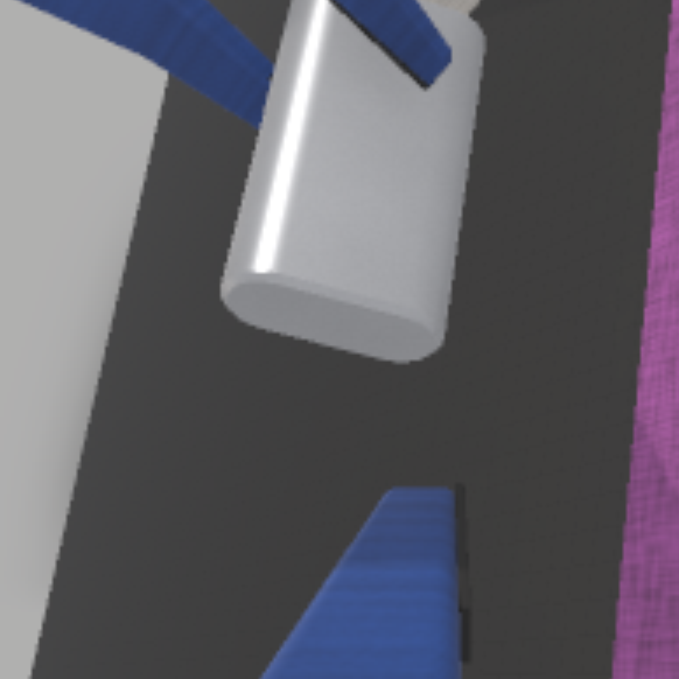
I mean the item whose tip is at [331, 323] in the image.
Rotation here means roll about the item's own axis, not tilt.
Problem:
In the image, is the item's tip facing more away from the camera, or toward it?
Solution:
toward
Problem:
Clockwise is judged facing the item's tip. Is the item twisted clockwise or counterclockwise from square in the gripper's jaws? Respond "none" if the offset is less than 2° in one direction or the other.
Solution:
counterclockwise
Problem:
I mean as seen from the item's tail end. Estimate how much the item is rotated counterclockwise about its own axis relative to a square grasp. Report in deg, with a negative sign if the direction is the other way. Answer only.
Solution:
-17
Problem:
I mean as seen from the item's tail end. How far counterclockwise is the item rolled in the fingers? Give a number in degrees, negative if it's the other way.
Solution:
-17
